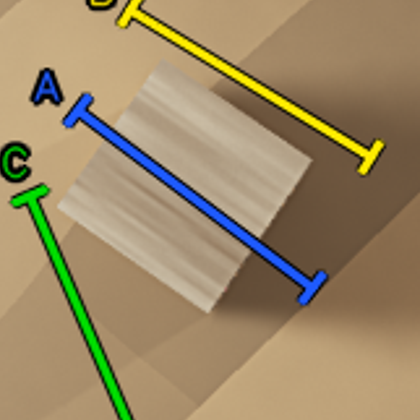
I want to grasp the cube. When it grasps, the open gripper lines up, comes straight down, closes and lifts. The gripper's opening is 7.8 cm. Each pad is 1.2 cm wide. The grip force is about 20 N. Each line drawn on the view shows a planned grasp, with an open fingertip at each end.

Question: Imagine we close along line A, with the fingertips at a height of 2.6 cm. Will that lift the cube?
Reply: Yes.
